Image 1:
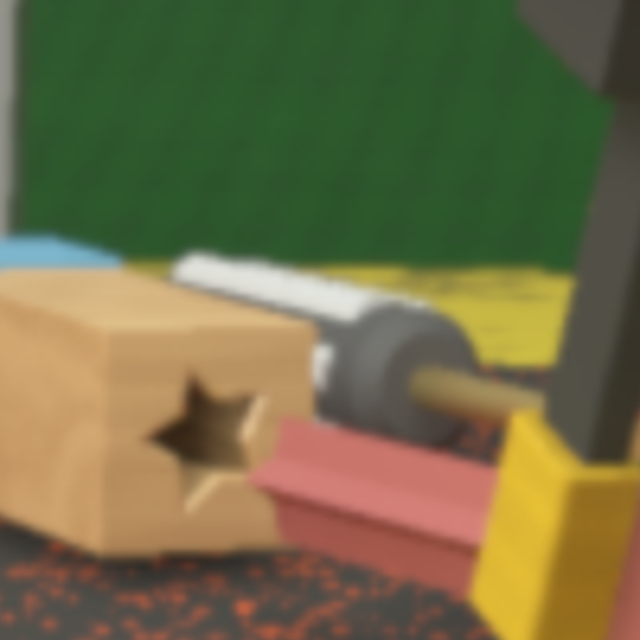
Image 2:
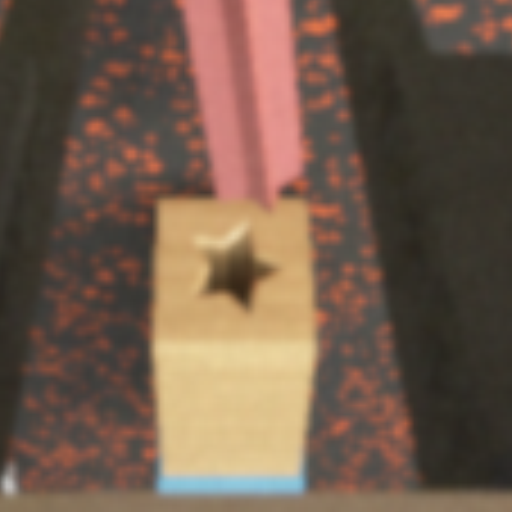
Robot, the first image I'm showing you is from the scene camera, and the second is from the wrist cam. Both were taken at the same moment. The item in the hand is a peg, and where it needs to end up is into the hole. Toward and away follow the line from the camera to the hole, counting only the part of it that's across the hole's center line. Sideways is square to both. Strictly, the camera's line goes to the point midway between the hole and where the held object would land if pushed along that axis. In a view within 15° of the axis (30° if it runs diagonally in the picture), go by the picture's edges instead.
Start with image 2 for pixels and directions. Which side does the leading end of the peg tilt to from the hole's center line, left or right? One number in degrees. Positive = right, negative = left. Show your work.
Leading end at (256, 174)
30 mm back along its center line: (242, 69)
If it were straight, that would be at (261, 67)
The difference has a component of 19.0 px left
At about 6.63 px/mm, that's 19.0 / 6.63 = 2.9 mm
Its tail end leans asin(2.9 / 30) = 6° that way, so its leading end points right
Answer: +6
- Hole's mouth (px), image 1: (209, 438)
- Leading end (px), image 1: (297, 476)
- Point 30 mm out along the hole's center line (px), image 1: (315, 474)
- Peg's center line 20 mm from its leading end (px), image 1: (388, 501)
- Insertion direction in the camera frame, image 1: [-0.41, 0.01, 0.91]
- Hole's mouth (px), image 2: (233, 267)
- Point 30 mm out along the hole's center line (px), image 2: (235, 180)
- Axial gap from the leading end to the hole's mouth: 32.0 mm
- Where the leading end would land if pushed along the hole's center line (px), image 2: (251, 268)
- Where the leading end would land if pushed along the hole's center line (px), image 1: (185, 438)
